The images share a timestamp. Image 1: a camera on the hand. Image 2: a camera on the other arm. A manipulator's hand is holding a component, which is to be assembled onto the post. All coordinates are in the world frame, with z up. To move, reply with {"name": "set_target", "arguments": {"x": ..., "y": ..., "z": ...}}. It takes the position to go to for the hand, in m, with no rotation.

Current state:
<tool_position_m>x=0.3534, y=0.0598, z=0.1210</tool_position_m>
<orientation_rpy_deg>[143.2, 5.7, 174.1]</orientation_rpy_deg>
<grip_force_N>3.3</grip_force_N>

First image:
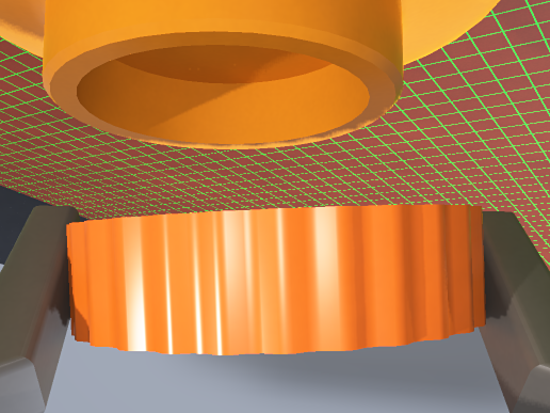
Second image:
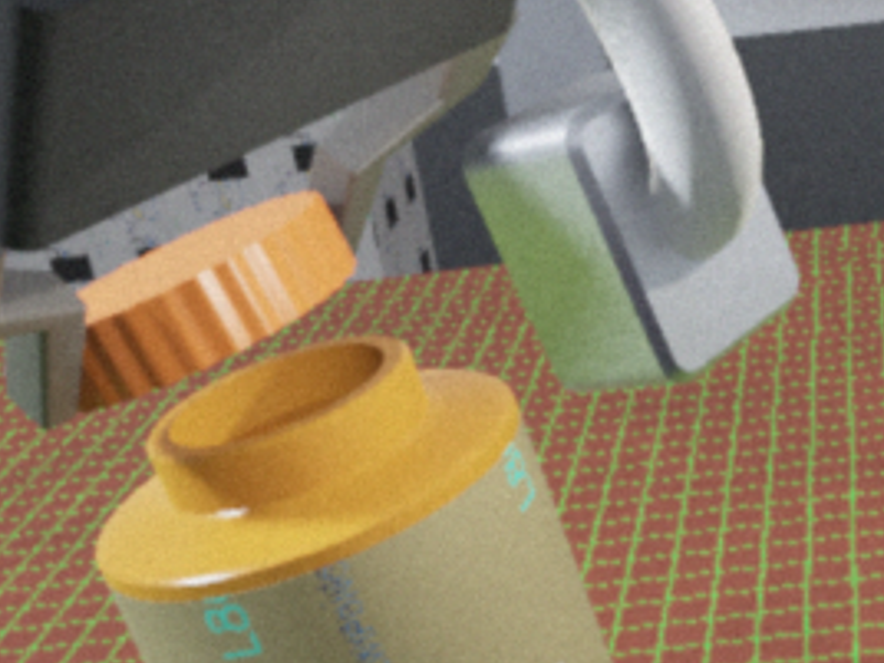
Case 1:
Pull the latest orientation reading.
[143.2, 5.7, 174.1]
